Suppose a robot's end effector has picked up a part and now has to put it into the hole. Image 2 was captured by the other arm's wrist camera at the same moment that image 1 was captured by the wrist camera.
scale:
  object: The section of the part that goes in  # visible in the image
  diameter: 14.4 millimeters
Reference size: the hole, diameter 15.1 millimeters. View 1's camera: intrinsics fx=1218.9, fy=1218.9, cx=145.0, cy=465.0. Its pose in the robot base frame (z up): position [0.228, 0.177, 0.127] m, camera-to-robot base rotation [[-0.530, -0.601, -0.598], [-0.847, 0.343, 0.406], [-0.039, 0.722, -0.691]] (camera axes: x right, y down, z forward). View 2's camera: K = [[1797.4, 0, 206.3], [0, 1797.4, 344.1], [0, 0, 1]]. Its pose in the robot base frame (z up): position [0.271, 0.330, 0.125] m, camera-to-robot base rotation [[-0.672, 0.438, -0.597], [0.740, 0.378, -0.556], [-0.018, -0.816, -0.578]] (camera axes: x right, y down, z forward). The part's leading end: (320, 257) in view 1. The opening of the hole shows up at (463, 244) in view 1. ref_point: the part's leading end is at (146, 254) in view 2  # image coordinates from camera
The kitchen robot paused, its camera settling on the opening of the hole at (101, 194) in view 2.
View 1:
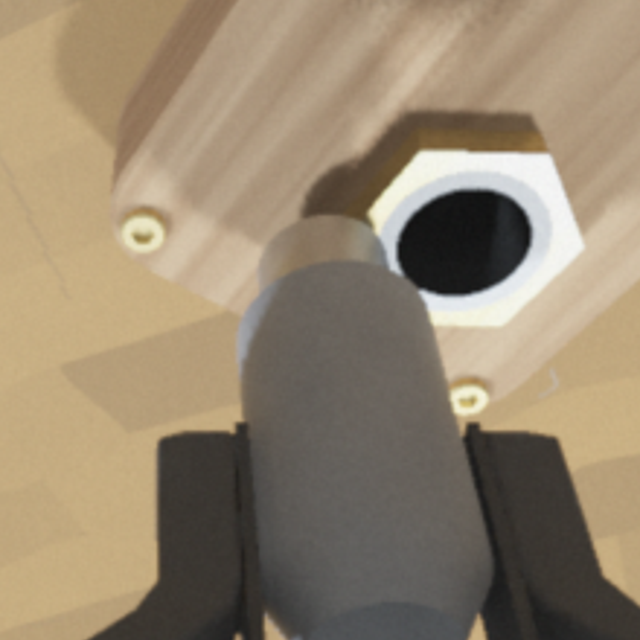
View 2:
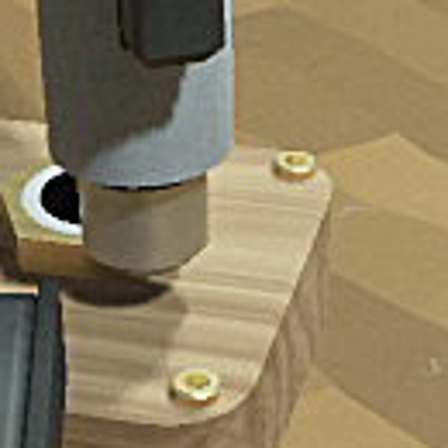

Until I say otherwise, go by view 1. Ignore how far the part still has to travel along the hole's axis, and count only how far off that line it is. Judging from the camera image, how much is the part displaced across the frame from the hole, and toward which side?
15.6 mm toward the left
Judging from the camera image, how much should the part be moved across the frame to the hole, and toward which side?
15.6 mm toward the right
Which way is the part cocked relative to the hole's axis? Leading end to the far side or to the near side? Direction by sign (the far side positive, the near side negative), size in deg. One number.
-1
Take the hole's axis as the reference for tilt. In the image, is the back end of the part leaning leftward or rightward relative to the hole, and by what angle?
Rightward, 2°
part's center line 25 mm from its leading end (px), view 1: (345, 412)
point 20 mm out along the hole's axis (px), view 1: (491, 364)
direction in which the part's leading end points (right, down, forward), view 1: [0.00, -0.72, 0.69]
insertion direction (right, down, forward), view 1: [0.04, -0.72, 0.69]
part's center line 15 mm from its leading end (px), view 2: (140, 134)
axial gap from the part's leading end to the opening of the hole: 0.8 mm
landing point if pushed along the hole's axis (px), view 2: (146, 259)
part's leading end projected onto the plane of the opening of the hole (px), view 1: (319, 253)
